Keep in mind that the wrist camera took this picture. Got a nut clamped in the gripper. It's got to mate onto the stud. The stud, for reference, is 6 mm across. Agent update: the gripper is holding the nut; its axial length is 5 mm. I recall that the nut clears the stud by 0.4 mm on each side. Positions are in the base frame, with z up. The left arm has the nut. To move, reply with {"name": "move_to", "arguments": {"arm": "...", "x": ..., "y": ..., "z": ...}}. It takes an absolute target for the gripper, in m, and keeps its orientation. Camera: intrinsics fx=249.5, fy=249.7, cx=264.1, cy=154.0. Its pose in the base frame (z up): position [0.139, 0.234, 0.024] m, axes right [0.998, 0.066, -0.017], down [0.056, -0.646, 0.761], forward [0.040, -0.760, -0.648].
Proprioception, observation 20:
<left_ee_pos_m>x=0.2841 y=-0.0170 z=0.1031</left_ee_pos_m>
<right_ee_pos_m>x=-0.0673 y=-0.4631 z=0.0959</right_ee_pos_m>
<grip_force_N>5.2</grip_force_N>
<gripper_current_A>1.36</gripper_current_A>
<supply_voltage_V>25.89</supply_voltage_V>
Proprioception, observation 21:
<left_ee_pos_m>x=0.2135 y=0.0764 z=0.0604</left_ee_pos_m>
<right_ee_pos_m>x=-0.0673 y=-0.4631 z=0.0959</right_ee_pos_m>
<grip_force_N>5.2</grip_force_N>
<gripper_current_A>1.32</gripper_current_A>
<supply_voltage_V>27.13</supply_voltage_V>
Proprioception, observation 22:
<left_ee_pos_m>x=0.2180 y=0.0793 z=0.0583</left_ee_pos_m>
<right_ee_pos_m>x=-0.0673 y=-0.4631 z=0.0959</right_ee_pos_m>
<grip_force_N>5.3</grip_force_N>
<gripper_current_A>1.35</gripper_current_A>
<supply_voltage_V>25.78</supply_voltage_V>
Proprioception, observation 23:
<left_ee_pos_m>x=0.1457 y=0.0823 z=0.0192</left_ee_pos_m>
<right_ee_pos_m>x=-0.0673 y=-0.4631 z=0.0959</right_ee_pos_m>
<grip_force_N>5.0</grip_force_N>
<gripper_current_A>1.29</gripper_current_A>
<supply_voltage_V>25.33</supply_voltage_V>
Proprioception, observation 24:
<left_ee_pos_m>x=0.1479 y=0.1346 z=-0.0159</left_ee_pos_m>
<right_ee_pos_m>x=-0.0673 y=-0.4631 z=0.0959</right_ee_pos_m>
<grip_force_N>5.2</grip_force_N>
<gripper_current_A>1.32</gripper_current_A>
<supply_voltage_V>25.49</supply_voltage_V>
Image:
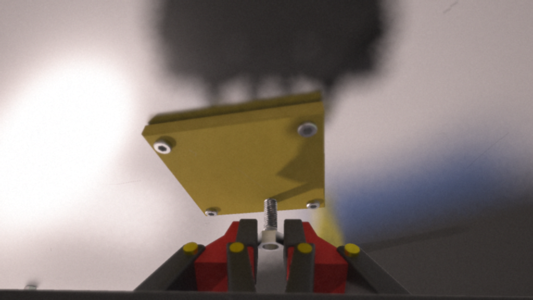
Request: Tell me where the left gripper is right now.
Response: x=0.1479 y=0.1346 z=-0.0159
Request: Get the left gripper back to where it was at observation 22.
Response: {"name": "move_to", "arguments": {"arm": "left", "x": 0.2180, "y": 0.0793, "z": 0.0583}}
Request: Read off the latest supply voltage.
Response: 25.49 V
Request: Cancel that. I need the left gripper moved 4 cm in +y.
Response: {"name": "move_to", "arguments": {"arm": "left", "x": 0.1479, "y": 0.1746, "z": -0.0159}}
